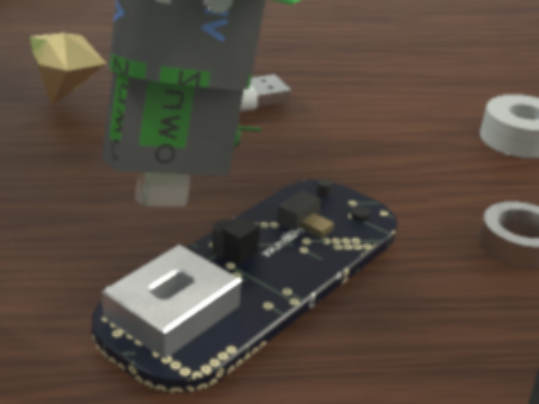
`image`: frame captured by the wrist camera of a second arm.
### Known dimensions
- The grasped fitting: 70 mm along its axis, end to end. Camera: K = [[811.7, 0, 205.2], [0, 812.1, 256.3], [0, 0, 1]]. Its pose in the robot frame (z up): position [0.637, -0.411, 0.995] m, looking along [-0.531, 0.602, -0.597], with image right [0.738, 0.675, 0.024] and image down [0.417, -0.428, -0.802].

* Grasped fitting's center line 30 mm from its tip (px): (187, 30)
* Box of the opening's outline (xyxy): [146, 268, 197, 300]
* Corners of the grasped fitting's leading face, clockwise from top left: (134, 199), (177, 200), (187, 207), (143, 206)
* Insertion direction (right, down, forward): [-0.02, 0.80, 0.60]
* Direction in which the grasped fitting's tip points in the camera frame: [-0.17, 0.93, 0.32]
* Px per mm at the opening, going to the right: 4.9
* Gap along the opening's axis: 2.57 cm
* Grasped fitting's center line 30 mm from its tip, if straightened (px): (158, 41)

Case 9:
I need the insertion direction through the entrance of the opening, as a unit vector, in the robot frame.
[0.00, 0.00, -1.00]

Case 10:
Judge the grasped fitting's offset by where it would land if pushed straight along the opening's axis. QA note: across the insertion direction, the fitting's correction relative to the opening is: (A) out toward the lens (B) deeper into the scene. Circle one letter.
B

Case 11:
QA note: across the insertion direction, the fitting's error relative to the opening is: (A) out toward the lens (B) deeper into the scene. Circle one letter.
A

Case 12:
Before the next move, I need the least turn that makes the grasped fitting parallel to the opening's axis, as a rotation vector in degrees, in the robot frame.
[18, 6, 0]

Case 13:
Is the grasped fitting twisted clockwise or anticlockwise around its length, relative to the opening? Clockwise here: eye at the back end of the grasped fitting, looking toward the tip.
Clockwise

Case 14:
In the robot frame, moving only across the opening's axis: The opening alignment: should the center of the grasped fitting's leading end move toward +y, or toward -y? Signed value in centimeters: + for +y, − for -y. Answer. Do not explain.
0.79

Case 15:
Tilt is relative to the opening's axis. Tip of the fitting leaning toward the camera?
Yes

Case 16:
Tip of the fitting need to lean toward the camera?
No

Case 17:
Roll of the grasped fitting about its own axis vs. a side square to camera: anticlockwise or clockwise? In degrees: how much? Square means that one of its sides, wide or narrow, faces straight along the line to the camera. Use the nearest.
Anticlockwise, 26.7°

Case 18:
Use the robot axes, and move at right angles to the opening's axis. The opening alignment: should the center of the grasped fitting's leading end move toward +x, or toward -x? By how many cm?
-x, 0.49 cm

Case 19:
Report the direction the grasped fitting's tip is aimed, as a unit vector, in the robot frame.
[0.10, -0.32, -0.94]

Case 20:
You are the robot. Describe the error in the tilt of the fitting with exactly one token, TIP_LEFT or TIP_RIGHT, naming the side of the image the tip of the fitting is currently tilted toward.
TIP_LEFT
